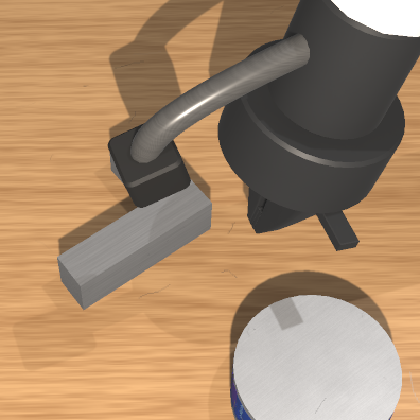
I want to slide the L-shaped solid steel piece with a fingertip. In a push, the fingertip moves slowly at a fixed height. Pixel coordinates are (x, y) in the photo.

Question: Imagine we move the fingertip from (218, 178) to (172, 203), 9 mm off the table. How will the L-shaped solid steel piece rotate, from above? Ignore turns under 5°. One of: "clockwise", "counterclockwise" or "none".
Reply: none
